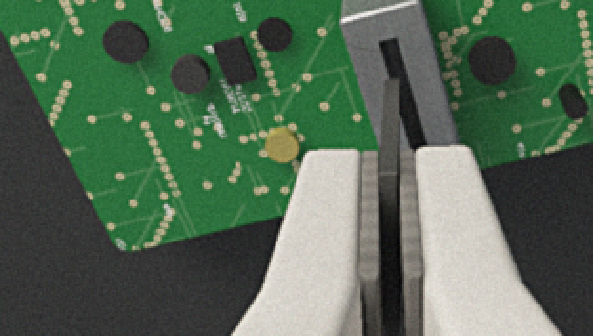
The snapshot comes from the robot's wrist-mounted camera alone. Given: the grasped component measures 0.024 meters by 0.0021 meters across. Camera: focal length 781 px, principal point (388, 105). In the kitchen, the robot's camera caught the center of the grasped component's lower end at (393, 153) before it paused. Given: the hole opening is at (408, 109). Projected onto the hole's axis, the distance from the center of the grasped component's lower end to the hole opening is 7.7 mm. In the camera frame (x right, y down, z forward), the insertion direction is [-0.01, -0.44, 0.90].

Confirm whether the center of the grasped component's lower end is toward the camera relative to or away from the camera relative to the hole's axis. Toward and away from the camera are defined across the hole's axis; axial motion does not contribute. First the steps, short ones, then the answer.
Leading end at (393, 153), hole at (408, 109)
Gap along the axis ≈ 7.7 mm
Pushed straight in, it lands at (392, 130)
Its miss has a component of 19.3 px away from the camera
Scale that way ≈ 5.54 px/mm
Offset = 19.3 / 5.54 = 3.5 mm
Answer: Away
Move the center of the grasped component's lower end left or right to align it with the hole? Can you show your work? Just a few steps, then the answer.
Leading end at (393, 153), hole at (408, 109)
Gap along the axis ≈ 7.7 mm
Pushed straight in, it lands at (392, 130)
Its miss has a component of 16.5 px left
Scale that way ≈ 6.24 px/mm
Offset = 16.5 / 6.24 = 2.6 mm
Answer: Right
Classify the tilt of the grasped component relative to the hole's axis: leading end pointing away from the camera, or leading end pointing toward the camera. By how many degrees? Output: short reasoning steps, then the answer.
If it were straight, the grasped component would be seen about 30° from end-on
It's seen about 24° from end-on
Its back end leans 30 - 24 = 6° toward the camera, so its leading end points away from the camera
Answer: Away, 6°
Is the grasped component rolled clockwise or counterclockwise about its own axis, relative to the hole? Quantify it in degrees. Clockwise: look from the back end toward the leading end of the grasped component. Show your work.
Across its leading end, its midline runs from (386, 153) to (400, 153)
Matched to the hole, that would run from (387, 155) to (400, 152)
So it's rolled about 14° clockwise
Answer: Clockwise, 14°
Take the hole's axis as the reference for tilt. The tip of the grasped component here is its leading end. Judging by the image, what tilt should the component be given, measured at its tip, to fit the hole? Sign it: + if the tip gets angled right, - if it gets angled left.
-2°
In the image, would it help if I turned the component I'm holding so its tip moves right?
No
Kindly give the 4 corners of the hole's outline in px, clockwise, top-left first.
(378, 41), (396, 37), (435, 172), (418, 176)
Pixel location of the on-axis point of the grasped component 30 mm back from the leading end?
(390, 258)
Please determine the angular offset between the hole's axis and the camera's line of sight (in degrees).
27°
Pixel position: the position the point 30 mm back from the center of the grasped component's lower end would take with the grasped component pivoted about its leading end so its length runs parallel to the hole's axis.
(398, 280)
